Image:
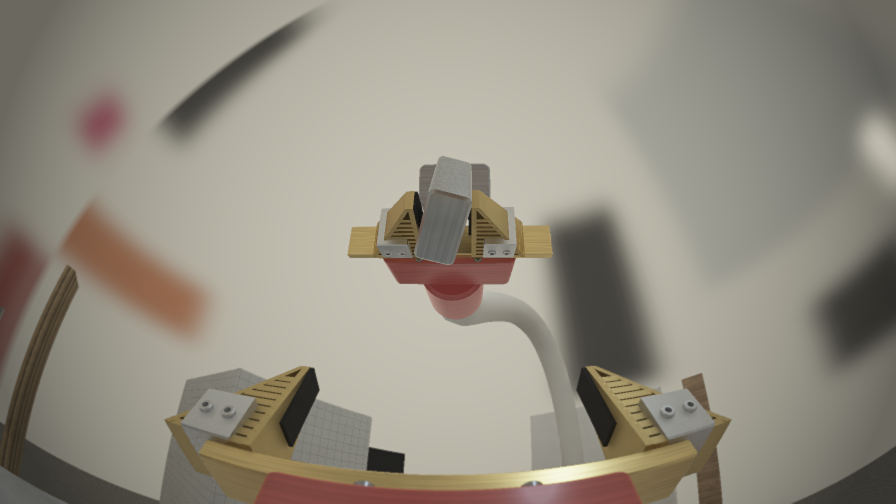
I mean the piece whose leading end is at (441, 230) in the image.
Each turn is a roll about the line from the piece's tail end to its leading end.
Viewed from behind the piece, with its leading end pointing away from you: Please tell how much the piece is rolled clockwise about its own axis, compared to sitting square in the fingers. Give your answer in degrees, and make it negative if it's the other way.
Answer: -16
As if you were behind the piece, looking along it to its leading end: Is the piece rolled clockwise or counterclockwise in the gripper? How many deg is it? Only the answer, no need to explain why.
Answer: Counterclockwise, 16°
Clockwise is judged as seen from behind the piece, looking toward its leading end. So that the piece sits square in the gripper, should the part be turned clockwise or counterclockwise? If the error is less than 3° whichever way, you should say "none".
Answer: Clockwise
